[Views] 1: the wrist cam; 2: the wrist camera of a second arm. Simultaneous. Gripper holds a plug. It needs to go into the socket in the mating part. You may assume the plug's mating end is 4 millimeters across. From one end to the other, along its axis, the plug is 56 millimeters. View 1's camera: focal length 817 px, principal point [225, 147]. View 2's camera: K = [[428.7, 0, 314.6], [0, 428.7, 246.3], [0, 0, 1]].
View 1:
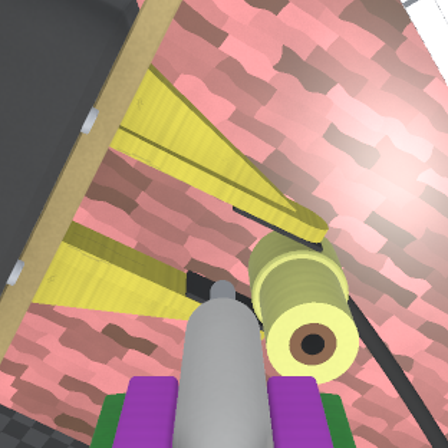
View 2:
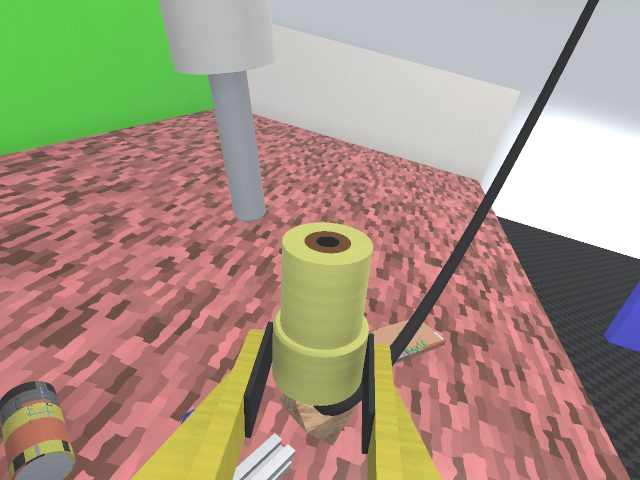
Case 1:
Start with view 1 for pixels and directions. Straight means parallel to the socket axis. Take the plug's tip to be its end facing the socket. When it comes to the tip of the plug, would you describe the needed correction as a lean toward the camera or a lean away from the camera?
Toward
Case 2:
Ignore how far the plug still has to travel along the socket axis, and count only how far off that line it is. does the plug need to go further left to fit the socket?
no
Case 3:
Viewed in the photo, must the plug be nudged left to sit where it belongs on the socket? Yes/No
No
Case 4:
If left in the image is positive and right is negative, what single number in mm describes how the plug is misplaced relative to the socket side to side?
+13.7 mm
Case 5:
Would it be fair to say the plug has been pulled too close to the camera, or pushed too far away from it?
pulled
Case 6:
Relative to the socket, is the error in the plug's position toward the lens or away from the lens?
Toward the lens
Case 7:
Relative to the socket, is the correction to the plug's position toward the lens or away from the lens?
Away from the lens
